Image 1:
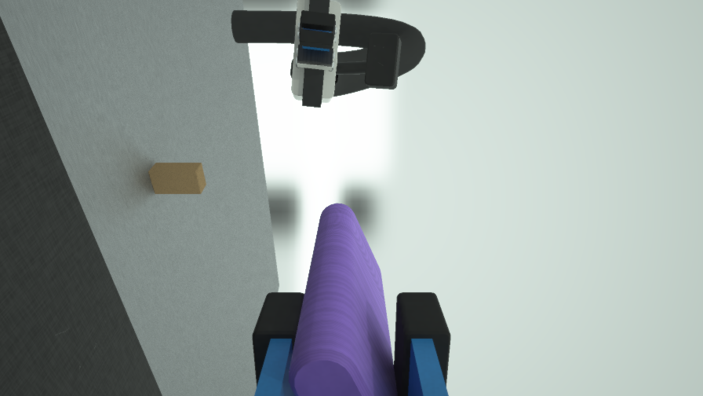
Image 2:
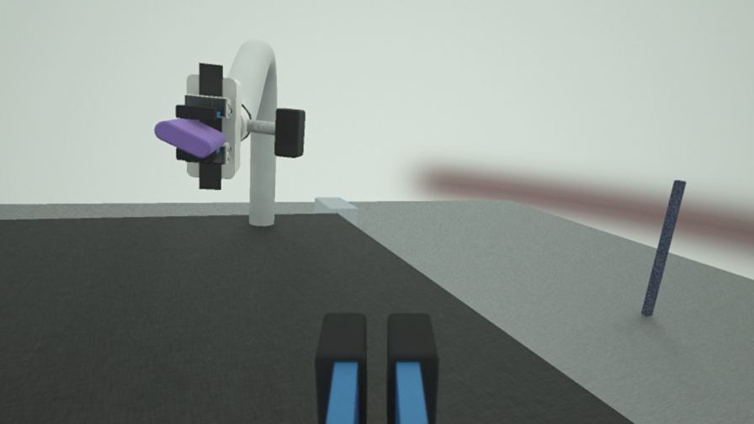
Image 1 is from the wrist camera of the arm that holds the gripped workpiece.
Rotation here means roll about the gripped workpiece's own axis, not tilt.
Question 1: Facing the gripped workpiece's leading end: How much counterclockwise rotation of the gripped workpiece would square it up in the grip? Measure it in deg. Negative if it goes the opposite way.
24

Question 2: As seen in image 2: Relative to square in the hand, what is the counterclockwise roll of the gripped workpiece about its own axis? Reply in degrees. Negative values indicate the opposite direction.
-24

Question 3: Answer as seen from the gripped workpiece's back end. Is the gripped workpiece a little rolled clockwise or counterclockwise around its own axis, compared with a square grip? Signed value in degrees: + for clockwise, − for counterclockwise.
-24

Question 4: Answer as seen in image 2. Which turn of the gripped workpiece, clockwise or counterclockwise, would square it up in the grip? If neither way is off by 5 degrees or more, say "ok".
Counterclockwise

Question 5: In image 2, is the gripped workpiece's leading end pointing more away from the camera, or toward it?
Toward
